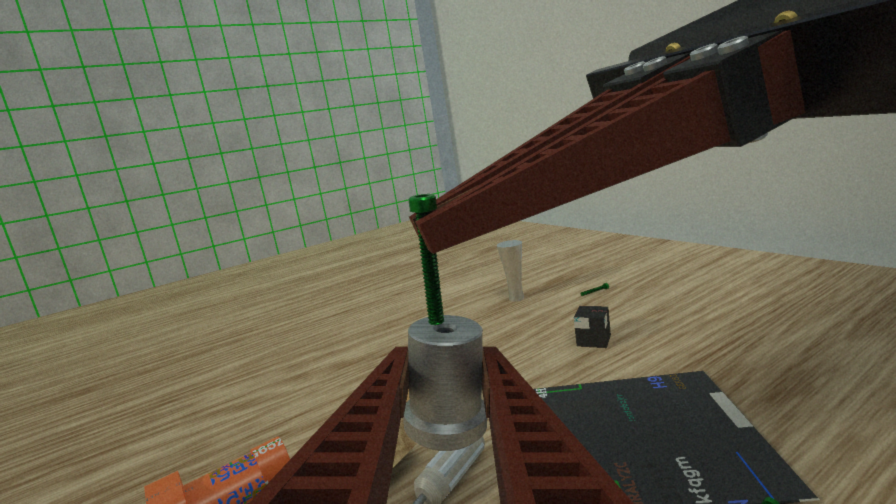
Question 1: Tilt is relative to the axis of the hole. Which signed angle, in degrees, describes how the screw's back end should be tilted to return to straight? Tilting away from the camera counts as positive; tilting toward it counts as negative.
+2°
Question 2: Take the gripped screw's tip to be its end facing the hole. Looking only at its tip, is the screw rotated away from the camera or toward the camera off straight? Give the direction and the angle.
Away from the camera, 2°
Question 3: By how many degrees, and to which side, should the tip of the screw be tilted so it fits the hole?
6° to the left
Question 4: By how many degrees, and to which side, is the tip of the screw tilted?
6° to the right
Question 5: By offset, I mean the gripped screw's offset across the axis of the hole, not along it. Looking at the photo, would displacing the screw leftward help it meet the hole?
No
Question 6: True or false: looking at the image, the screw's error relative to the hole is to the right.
False
